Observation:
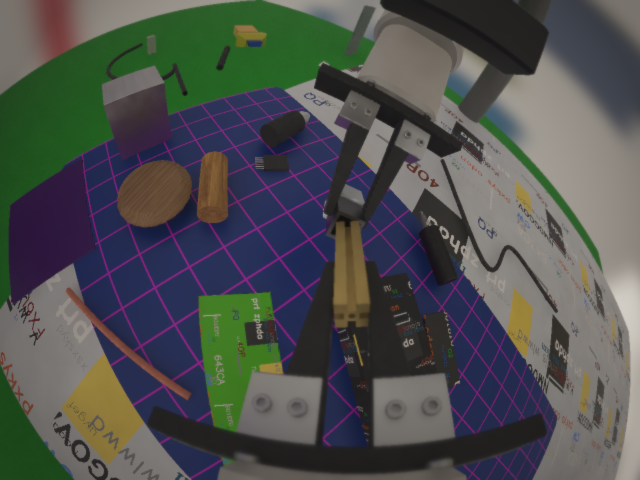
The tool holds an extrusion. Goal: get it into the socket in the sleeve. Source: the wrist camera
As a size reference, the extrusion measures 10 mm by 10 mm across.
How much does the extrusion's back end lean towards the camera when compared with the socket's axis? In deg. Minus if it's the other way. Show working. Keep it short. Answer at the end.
If it were straight, the extrusion would be seen about 27° from end-on
It's seen about 29° from end-on
Its back end leans 29 - 27 = 2° further from the camera, so its leading end points nearer to the camera
Answer: -2

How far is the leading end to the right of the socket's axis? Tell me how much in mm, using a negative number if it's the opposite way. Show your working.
Leading end at [347, 231], socket at [345, 228]
Gap along the axis ≈ 0.4 mm
Pushed straight in, it lands at [347, 231]
Its miss has a component of 2.1 px to the right
Scale that way ≈ 2.23 px/mm
Offset = 2.1 / 2.23 = 0.9 mm
Answer: +0.9

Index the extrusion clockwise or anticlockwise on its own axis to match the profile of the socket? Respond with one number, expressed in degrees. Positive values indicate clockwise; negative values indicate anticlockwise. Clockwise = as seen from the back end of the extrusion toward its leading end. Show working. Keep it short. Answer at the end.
Across its leading end, its midline runs from [336, 231] to [358, 231]
Matched to the socket, that would run from [337, 227] to [357, 235]
So it's rolled about 29° anticlockwise
Answer: +29

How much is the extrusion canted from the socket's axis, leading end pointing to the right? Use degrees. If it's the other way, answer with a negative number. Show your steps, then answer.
Leading end at [347, 231]
50 mm back along its center line: [351, 316]
If it were straight, that would be at [355, 311]
The difference has a component of 3.8 px to the left
At about 3.52 px/mm, that's 3.8 / 3.52 = 1.1 mm
Its back end leans asin(1.1 / 50) = 1° that way, so its leading end points to the right
Answer: +1

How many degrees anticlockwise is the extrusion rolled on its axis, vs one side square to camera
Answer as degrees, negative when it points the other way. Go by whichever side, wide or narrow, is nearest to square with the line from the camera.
-1

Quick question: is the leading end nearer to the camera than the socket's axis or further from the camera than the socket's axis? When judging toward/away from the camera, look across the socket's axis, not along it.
further
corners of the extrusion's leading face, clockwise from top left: [336, 221], [358, 221], [358, 240], [337, 241]
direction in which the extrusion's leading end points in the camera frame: [0.06, -0.50, 0.87]
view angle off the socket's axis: 26 deg
